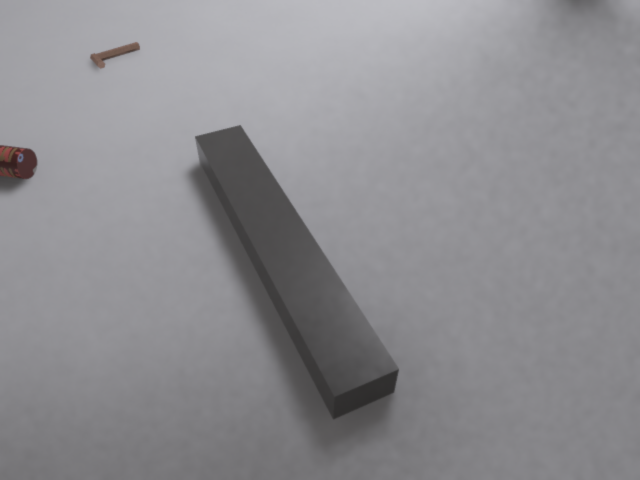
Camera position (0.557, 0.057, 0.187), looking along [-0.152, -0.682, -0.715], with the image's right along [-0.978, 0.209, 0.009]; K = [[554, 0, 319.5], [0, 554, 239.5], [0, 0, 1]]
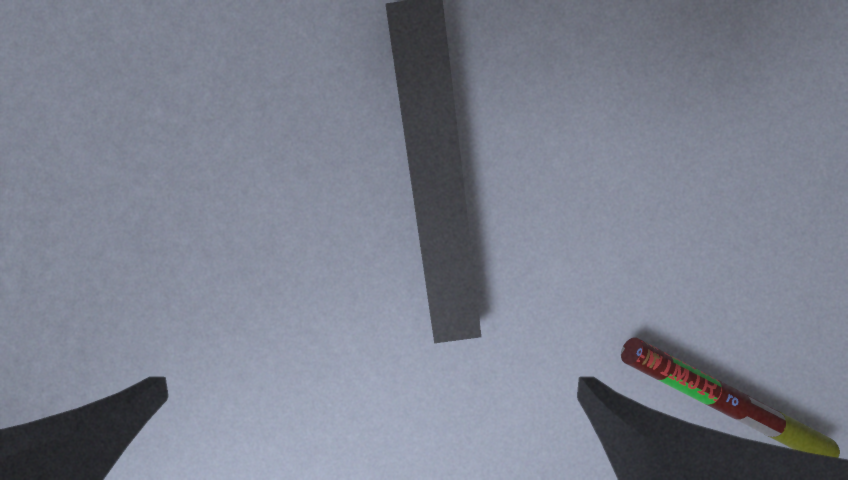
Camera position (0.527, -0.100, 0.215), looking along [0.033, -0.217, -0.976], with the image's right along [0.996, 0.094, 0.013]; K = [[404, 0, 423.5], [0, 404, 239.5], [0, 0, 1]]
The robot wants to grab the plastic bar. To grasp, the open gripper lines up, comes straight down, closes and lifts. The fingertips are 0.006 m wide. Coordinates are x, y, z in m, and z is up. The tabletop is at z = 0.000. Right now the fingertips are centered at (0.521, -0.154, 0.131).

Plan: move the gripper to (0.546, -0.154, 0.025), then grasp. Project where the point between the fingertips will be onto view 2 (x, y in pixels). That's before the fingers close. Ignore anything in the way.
(448, 265)

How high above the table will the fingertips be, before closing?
0.025 m

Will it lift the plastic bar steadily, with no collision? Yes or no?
No

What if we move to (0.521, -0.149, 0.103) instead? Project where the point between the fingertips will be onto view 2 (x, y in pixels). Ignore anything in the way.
(385, 316)

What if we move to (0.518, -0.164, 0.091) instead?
(374, 344)

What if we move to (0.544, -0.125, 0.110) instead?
(473, 252)

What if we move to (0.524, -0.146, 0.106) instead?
(395, 314)

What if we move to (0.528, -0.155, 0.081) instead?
(408, 309)

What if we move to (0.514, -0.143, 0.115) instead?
(356, 310)

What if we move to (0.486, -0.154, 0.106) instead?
(258, 327)
